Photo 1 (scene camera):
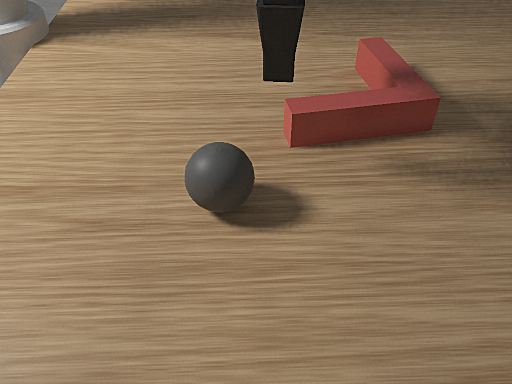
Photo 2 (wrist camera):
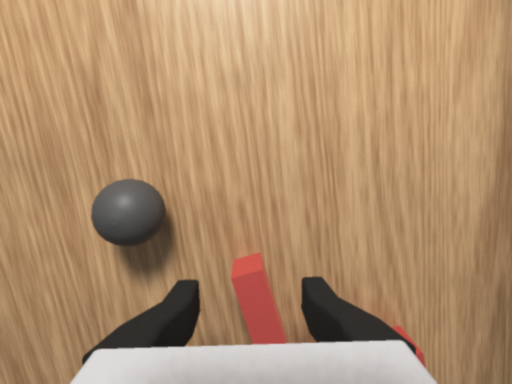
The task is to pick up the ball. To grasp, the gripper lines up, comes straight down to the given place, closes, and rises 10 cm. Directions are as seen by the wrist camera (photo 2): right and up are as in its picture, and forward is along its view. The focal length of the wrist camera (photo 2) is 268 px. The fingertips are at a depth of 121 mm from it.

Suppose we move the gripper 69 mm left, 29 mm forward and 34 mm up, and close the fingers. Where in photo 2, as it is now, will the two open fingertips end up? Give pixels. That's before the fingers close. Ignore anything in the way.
(87, 215) and (170, 213)

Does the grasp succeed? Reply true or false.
true
